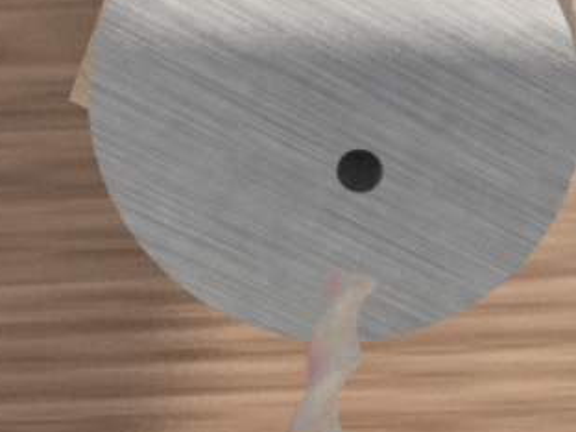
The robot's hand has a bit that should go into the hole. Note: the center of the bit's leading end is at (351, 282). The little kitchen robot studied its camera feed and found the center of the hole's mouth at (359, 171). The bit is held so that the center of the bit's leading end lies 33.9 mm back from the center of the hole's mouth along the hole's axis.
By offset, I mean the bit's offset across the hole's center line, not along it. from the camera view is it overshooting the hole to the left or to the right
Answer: to the right
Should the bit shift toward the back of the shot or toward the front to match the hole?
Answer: Toward the back
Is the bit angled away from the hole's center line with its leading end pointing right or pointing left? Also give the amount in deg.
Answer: right, 3°
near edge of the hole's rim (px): (362, 149)
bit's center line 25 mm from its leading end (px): (323, 404)
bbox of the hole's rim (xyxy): [336, 149, 382, 192]
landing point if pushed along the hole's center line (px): (368, 151)
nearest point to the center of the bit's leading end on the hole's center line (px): (342, 303)
